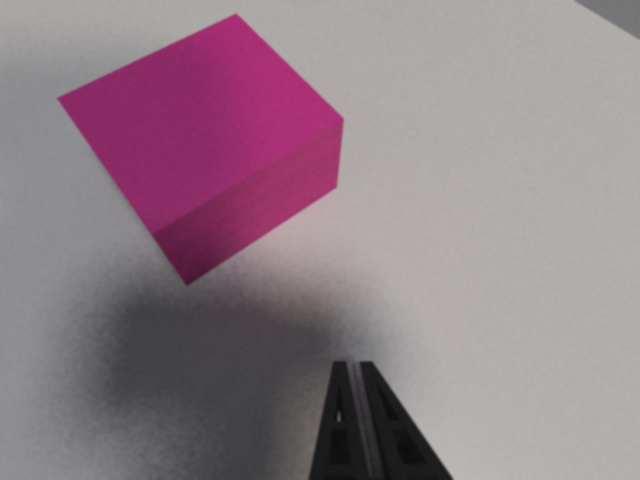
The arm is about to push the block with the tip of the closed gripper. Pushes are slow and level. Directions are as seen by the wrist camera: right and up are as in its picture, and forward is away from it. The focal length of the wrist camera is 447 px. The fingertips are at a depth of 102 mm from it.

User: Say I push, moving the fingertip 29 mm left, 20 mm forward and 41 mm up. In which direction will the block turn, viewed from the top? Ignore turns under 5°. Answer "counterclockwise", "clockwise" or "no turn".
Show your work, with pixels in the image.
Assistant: The push goes from [352, 370] to [241, 197].
In the image, it goes mostly up.
The center of mass is at [211, 147]. Projected to the push's height, it's at [214, 154].
The push's line passes through the center of mass.
Pushing up, through the center of mass, slides it with almost no turn.
Answer: no turn
